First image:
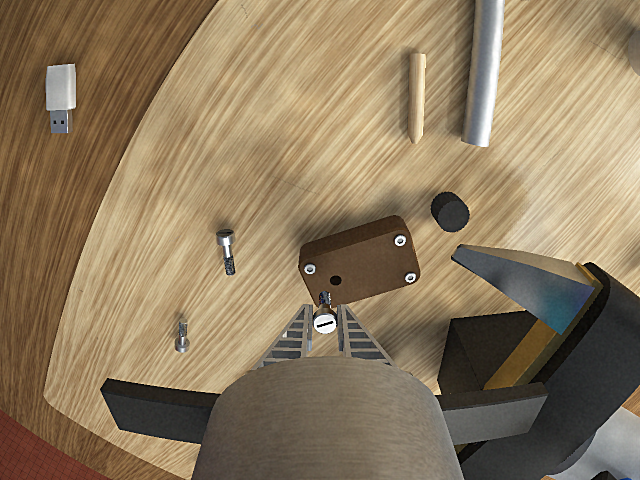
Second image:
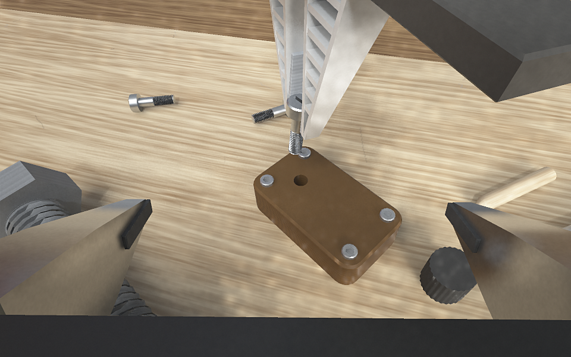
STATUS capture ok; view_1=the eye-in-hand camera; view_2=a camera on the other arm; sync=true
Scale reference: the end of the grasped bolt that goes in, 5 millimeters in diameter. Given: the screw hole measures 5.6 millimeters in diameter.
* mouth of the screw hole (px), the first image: x=335, y=280
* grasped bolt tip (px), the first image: x=324, y=295
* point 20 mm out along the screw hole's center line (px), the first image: x=337, y=306
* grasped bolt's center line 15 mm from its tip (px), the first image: x=324, y=314
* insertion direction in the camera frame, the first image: [0.00, -0.45, 0.89]
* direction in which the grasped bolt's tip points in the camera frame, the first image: [0.00, -0.34, 0.94]
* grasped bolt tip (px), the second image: x=294, y=150
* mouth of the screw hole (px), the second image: x=300, y=180
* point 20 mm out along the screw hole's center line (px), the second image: x=300, y=144
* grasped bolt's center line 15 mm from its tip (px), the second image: x=298, y=119
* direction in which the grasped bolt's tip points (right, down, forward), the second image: [-0.07, 0.65, 0.76]
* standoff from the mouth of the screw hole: 12.0 mm
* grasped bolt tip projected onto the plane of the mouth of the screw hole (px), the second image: x=295, y=170
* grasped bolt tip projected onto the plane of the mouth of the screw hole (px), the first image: x=324, y=280
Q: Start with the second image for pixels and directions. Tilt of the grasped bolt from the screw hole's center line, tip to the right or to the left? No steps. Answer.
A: left
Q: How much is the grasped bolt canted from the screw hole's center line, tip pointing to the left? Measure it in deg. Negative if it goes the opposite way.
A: 6
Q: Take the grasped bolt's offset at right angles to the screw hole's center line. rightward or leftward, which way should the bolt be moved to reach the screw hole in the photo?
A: rightward
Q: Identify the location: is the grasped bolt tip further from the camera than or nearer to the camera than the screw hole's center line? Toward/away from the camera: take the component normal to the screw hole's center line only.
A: further
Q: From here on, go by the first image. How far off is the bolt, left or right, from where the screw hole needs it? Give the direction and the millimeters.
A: 5.2 mm left
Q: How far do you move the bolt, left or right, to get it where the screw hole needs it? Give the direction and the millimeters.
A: 5.2 mm right
